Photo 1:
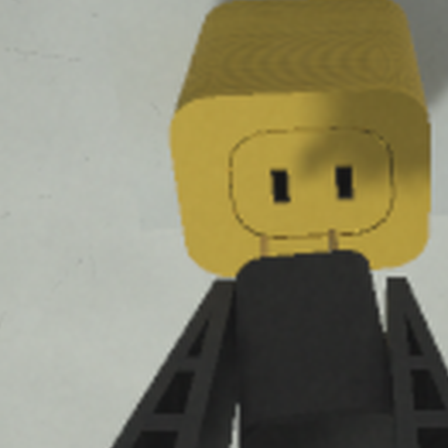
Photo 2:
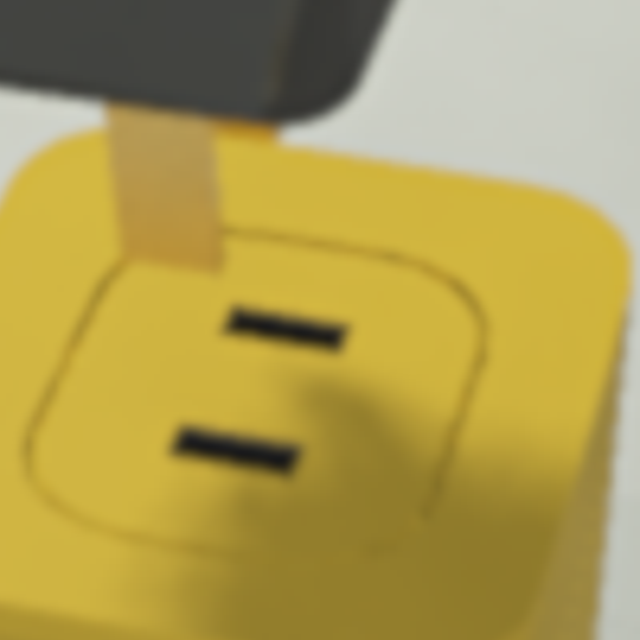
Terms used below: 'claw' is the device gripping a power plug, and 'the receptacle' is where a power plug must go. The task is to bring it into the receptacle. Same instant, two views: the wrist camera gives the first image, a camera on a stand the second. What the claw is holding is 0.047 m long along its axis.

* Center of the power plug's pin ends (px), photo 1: (298, 243)
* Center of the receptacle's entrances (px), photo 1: (312, 184)
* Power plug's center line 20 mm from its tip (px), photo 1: (306, 325)
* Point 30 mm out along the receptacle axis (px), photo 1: (310, 289)
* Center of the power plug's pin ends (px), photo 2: (204, 197)
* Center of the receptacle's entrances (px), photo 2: (261, 388)
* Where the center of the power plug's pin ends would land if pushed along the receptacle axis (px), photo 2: (204, 350)
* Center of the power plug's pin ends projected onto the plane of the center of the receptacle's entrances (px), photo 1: (299, 204)

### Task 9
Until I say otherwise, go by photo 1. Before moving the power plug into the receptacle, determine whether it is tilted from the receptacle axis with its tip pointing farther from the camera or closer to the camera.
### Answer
Closer

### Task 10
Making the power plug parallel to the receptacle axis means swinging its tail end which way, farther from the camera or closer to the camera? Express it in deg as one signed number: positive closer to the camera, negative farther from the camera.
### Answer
+3

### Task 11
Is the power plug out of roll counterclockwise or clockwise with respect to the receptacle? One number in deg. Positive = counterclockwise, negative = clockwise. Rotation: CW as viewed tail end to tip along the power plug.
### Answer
-2

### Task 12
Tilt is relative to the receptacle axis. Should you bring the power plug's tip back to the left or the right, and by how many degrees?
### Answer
The right, 6°

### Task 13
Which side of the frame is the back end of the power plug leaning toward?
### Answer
Right

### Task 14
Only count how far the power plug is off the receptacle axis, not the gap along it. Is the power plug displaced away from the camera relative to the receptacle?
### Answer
Yes

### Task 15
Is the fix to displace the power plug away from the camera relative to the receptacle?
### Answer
No

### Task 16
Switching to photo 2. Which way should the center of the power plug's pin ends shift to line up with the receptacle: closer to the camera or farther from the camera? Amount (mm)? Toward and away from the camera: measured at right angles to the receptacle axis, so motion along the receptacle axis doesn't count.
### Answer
3.9 mm closer

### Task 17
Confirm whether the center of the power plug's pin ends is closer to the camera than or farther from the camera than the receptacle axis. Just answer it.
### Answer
Farther
